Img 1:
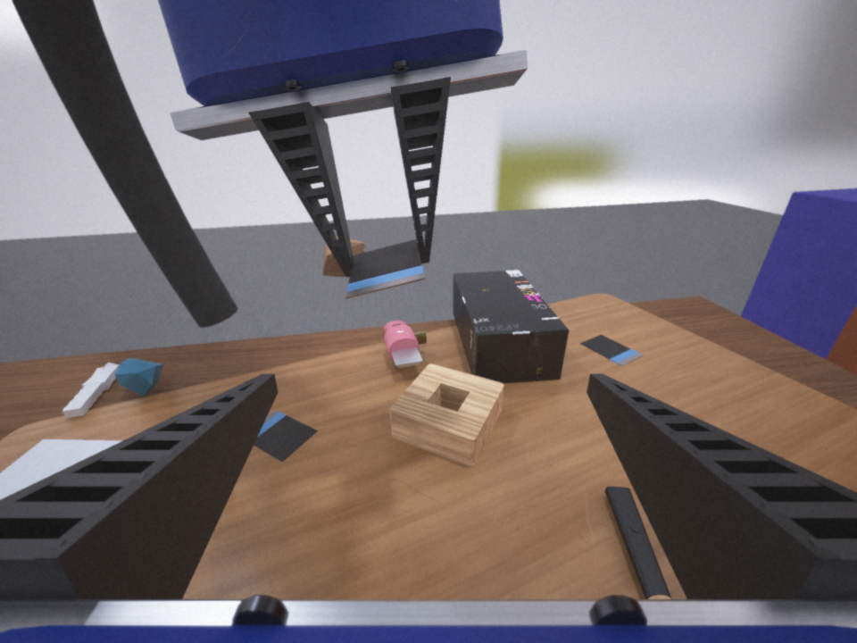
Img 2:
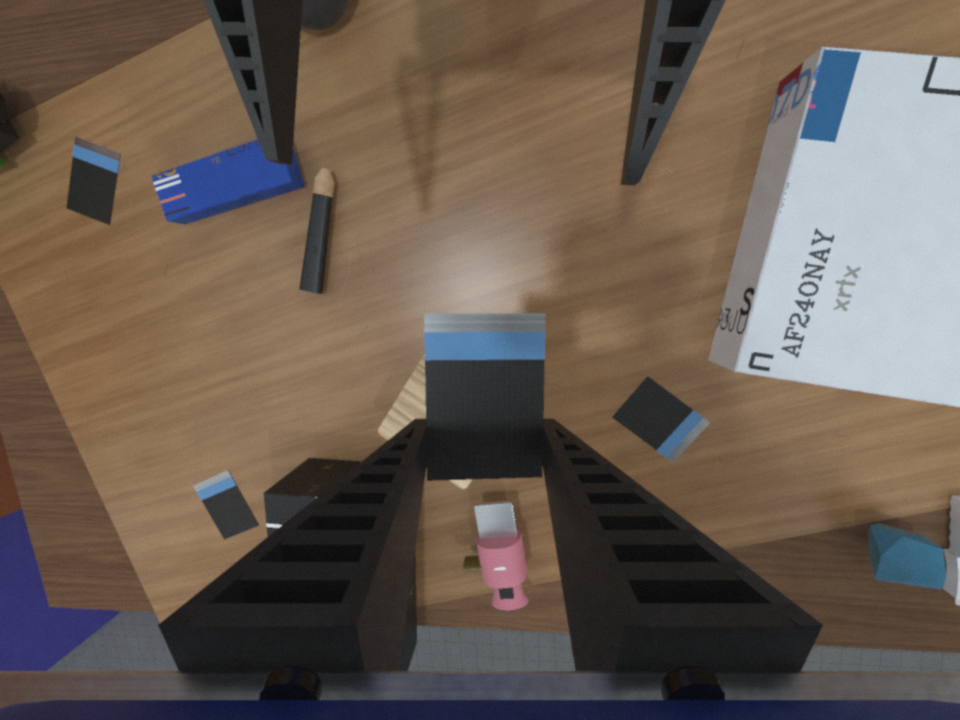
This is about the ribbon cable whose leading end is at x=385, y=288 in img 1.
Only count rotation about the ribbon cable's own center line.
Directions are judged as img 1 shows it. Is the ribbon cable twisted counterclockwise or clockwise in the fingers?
counterclockwise
